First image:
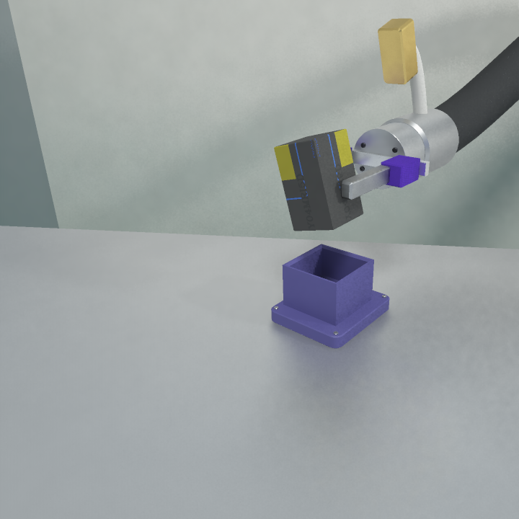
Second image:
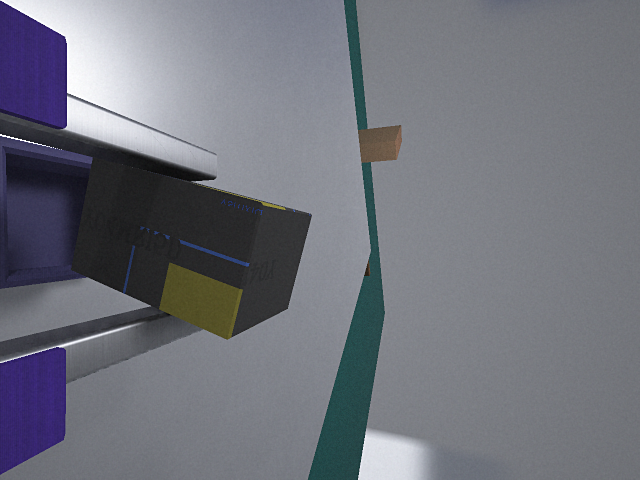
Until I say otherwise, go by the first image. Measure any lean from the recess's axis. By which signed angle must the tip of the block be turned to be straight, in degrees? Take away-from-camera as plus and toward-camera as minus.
+8.6°
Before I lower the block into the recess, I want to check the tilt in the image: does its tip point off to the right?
Yes
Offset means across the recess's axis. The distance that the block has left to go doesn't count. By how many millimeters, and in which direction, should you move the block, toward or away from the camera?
1 mm toward the camera
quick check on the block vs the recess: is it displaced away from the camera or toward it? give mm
away from the camera, 1 mm
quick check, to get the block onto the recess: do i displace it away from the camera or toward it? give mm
toward the camera, 1 mm
